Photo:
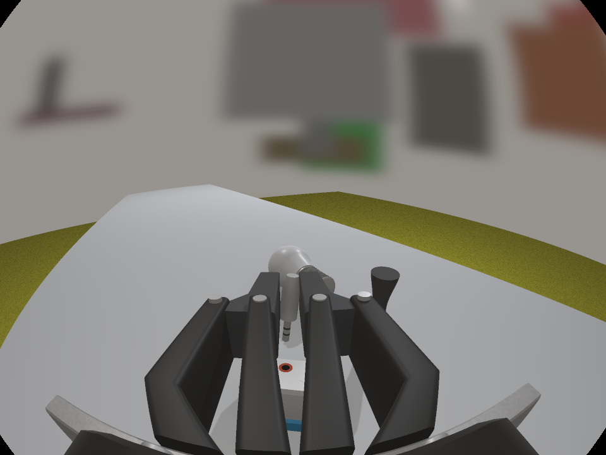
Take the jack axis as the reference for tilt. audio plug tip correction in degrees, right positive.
5

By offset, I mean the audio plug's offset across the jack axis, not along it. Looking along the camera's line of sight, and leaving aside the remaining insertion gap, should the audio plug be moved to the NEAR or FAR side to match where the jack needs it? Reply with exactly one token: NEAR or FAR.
NEAR

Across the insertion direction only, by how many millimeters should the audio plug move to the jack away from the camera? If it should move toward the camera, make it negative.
-7.2 mm
